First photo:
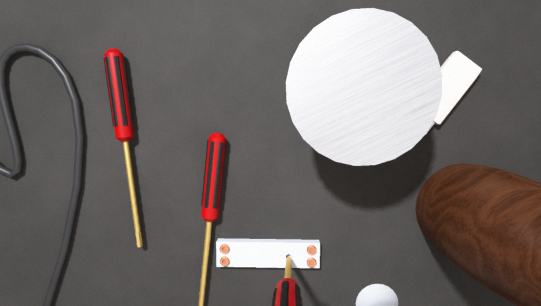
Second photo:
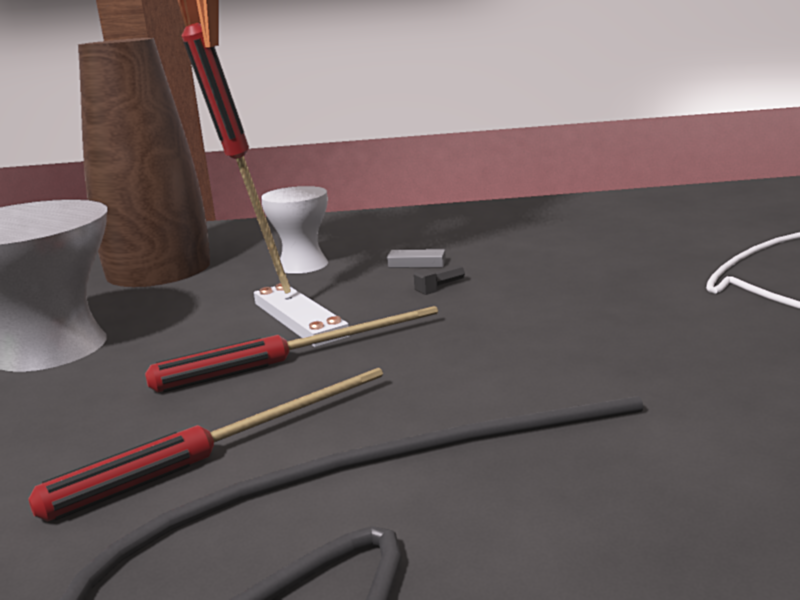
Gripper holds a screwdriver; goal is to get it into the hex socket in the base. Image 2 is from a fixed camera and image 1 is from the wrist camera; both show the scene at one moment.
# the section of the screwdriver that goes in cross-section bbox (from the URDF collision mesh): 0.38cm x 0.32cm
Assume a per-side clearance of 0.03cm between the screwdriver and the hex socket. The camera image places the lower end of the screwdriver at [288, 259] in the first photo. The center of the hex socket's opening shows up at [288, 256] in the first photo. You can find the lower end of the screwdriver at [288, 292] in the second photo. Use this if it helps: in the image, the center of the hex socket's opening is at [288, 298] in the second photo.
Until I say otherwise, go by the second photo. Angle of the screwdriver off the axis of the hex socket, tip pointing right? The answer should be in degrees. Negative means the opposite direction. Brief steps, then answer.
Tip at [288, 292]
50 mm back along its center line: [254, 198]
If it were straight, that would be at [275, 191]
The difference has a component of 21.3 px left
At about 2.2 px/mm, that's 21.3 / 2.2 = 9.7 mm
Its rear end leans asin(9.7 / 50) = 11° that way, so its tip points right
Final answer: +11
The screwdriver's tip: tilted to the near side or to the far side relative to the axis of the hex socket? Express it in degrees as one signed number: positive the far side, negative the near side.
+6
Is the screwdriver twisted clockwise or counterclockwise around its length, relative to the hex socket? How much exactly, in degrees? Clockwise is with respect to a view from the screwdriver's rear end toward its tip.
Can't tell exactly from this view: probably between 1° clockwise and 40° counterclockwise. I'd look again from closer, or from another side.
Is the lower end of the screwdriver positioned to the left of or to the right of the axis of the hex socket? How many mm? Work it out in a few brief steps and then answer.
Tip at [288, 292], hex socket at [288, 298]
Gap along the axis ≈ 3.2 mm
Pushed straight in, it lands at [288, 298]
Its miss has a component of 0.3 px right
Scale that way ≈ 2.08 px/mm
Offset = 0.3 / 2.08 = 0.1 mm
Final answer: right, 0.1 mm
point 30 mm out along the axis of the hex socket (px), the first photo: [289, 278]
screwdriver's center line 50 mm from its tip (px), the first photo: [288, 277]
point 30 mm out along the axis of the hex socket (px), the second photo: [280, 239]
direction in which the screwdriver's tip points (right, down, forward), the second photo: [0.24, 0.85, 0.48]
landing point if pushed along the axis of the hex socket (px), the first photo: [288, 257]
